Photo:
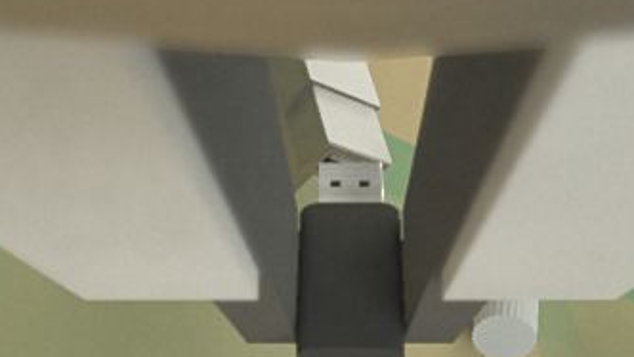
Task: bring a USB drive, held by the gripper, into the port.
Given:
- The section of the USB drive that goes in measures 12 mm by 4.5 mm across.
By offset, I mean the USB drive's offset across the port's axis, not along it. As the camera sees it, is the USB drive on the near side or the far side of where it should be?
the near side
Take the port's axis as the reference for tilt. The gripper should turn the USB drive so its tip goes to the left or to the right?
So the tip goes to the left.
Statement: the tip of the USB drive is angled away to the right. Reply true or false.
true
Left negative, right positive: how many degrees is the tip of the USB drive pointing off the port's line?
12°
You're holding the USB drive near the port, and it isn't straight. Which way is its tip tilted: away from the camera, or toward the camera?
away
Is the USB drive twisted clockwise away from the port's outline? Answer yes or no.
No
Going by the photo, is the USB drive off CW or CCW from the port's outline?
It's off 39° CCW.
